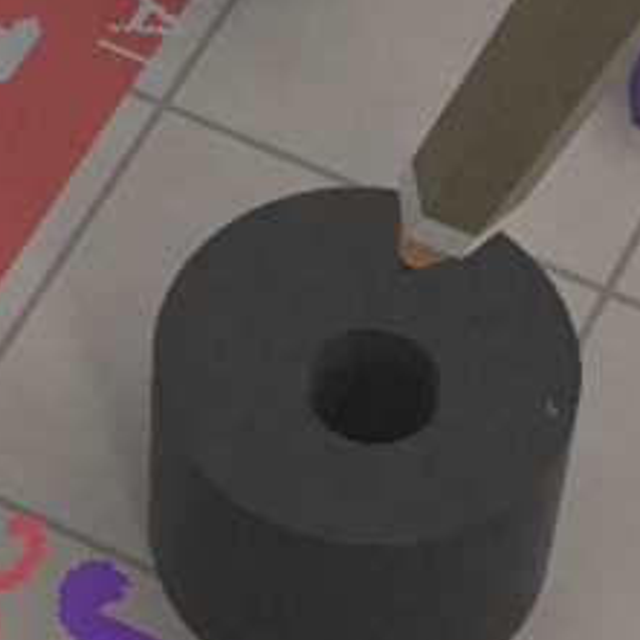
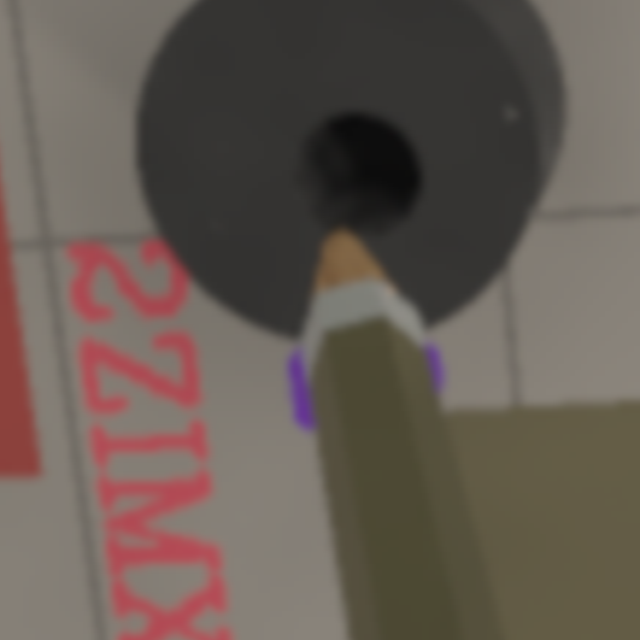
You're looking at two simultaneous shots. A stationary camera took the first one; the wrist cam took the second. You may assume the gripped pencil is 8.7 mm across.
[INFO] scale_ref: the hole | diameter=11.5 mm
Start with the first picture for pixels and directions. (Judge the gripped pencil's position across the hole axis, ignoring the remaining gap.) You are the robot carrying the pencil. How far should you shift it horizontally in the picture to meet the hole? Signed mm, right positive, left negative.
-1.6 mm
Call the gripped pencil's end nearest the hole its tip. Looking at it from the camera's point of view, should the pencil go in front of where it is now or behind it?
behind
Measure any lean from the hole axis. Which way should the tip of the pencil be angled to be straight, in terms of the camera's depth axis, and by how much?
Toward the camera, 18.7°
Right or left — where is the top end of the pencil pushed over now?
It is pushed over to the right.
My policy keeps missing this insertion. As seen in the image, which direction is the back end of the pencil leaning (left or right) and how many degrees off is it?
Right, 8.8 degrees
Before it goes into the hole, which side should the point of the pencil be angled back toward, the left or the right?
It should be angled back toward the right.
